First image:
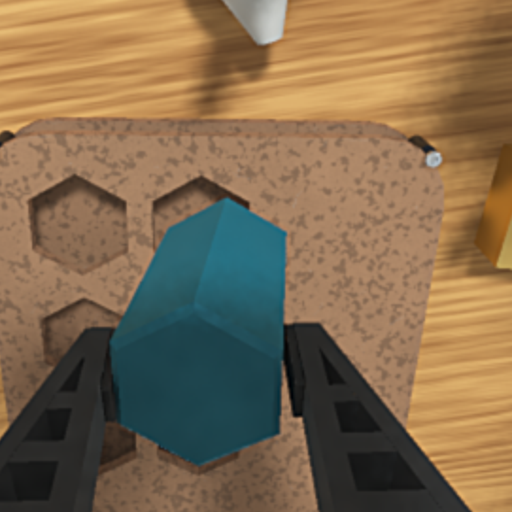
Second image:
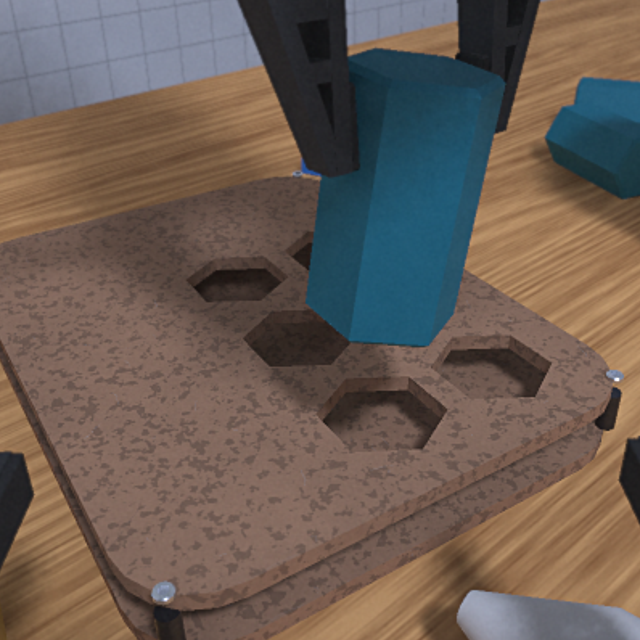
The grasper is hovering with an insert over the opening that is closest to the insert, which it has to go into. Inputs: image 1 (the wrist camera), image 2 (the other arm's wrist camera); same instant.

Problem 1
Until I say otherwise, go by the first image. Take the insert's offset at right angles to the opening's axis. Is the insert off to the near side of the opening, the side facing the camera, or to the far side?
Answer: near
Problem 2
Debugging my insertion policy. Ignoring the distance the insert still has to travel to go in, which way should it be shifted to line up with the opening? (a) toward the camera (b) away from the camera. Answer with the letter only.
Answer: b
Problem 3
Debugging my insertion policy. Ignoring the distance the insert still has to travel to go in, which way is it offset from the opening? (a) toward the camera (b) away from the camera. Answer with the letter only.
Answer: a
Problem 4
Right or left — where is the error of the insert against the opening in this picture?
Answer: Right
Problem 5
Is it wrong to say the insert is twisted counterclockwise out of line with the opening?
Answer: No
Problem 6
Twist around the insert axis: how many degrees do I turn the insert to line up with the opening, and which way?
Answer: 1.8°, clockwise
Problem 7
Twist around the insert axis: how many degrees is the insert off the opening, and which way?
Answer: 1.8°, counterclockwise
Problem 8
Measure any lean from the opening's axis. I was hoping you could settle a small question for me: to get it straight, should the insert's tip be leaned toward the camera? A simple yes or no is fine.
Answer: Yes
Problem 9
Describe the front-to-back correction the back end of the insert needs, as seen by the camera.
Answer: Leaning away from the camera
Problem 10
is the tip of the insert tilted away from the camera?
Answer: yes
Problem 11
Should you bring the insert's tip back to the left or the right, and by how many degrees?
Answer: The left, 7.9°
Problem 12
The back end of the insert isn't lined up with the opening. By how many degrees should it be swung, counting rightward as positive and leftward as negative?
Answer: +7.9°
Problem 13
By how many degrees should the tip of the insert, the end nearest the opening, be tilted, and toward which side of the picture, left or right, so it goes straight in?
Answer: 7.9° to the left
